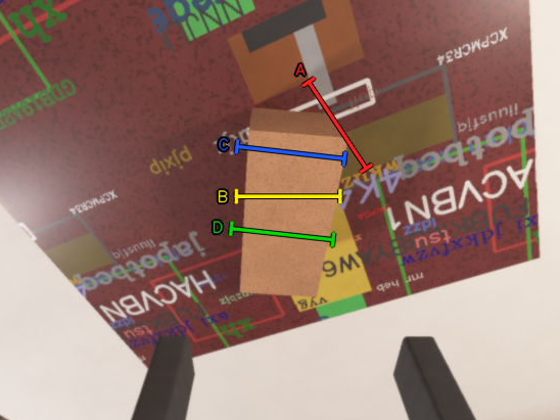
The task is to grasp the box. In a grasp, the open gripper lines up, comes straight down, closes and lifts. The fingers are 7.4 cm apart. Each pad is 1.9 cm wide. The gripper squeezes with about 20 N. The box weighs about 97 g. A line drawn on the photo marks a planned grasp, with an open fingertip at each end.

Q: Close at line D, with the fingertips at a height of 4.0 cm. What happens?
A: It's held firmly, and lifts cleanly.
